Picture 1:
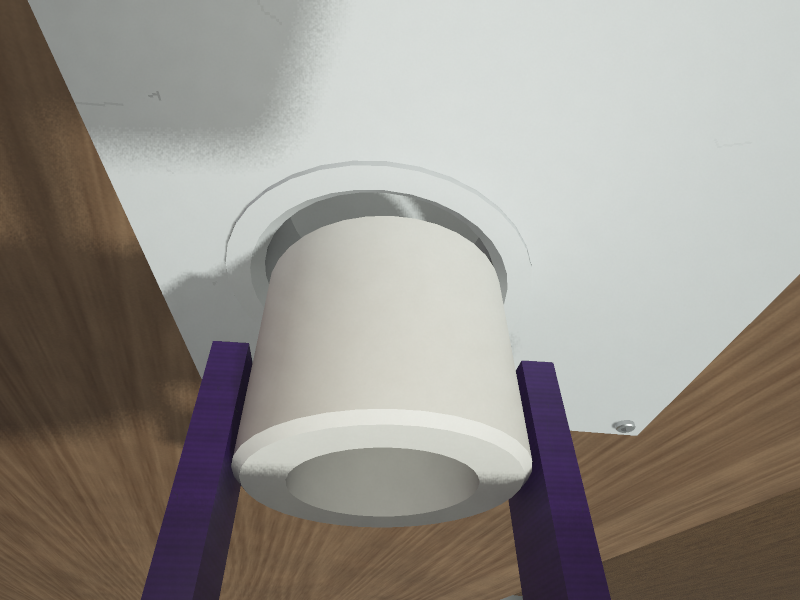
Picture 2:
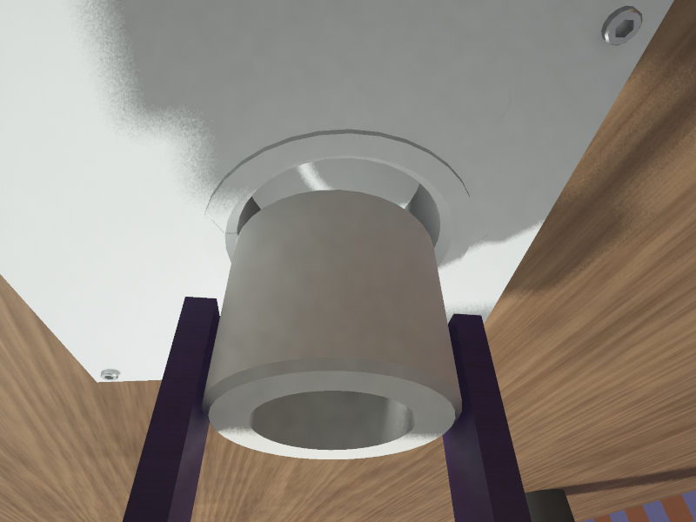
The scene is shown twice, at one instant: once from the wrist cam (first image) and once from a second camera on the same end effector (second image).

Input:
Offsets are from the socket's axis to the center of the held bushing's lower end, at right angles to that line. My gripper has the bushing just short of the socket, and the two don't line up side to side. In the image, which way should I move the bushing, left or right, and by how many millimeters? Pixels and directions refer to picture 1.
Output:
Left, 1.3 mm
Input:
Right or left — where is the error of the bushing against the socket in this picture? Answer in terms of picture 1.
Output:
Right
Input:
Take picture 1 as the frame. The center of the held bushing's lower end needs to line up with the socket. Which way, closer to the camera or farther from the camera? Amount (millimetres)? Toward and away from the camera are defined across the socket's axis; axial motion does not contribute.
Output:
farther, 1.3 mm
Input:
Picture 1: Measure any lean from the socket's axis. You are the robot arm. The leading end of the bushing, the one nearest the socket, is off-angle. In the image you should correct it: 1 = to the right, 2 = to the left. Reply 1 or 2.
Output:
1
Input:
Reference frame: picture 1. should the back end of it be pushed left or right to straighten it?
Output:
left
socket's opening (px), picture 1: (378, 293)
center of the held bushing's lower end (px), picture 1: (385, 303)
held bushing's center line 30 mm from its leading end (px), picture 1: (383, 483)
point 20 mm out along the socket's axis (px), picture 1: (368, 394)
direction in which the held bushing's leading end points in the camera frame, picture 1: [-0.01, -0.77, 0.63]
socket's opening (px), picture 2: (340, 248)
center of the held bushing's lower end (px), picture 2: (334, 265)
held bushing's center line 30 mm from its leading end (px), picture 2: (332, 421)
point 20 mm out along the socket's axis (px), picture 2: (347, 338)
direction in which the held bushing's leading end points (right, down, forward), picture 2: [-0.01, -0.77, 0.63]
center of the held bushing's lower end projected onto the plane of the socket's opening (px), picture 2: (333, 252)
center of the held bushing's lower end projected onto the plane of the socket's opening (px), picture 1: (386, 288)
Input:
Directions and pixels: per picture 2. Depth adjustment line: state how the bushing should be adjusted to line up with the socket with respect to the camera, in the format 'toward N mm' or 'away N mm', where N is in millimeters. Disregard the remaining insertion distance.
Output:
toward 1.1 mm
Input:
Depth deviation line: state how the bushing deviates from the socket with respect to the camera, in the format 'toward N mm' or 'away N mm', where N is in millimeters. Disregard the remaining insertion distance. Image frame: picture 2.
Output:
away 1.1 mm
